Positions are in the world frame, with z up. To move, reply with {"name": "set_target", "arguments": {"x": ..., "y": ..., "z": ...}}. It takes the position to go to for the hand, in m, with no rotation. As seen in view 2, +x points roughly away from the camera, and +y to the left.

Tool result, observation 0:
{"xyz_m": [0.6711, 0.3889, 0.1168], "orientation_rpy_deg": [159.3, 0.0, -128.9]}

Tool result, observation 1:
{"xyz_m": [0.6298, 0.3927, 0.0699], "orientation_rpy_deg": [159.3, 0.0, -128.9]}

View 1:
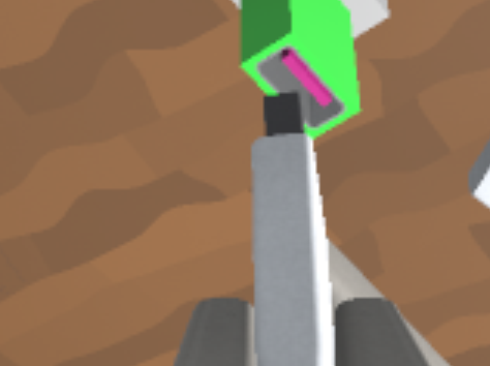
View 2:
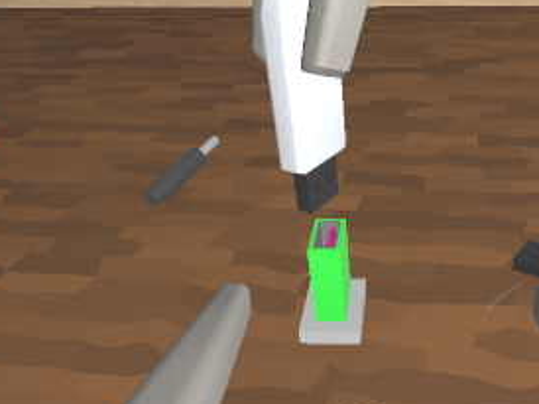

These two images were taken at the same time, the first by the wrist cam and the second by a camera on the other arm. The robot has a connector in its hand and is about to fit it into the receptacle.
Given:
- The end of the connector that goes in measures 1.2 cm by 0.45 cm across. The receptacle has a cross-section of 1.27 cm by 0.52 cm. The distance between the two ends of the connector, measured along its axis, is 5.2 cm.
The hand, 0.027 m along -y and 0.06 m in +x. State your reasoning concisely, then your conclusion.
Now at [0.6298, 0.3927, 0.0699]
Move by [0.0600, -0.0270, 0.0000]
x: 0.6298 + 0.0600 = 0.6898
y: 0.3927 - 0.0270 = 0.3657
z: 0.0699 + 0.0000 = 0.0699
Answer: {"name": "set_target", "arguments": {"x": 0.6898, "y": 0.3657, "z": 0.0699}}
